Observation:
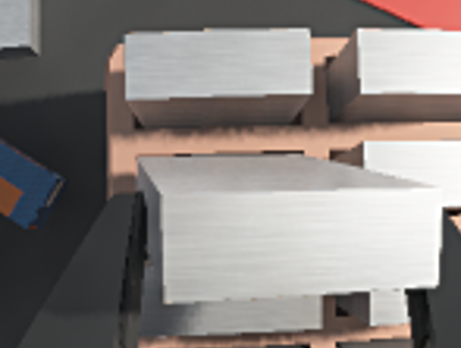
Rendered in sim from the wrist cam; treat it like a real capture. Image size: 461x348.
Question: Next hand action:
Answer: Swing the gripped block's upper end 9° left and 9° up in the image, pivoting on its leading end. Then slide it straight in.

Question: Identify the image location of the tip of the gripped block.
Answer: (220, 185)

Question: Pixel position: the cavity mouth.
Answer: (220, 188)

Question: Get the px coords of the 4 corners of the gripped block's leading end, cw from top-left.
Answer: (136, 157), (301, 154), (301, 213), (137, 219)

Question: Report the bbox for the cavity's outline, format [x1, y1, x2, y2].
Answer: [133, 150, 306, 227]

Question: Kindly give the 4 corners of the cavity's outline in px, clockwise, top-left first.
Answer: (133, 156), (303, 150), (306, 221), (136, 227)

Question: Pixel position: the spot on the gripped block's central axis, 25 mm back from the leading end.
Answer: (241, 199)

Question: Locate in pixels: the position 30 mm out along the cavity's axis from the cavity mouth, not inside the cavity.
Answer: (221, 180)

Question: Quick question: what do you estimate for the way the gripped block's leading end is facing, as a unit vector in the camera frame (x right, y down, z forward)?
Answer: [-0.23, -0.16, 0.96]

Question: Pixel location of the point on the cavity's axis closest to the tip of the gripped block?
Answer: (220, 185)

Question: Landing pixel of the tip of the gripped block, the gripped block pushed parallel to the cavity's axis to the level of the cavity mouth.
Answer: (220, 188)

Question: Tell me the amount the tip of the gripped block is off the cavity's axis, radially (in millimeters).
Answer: 0 mm
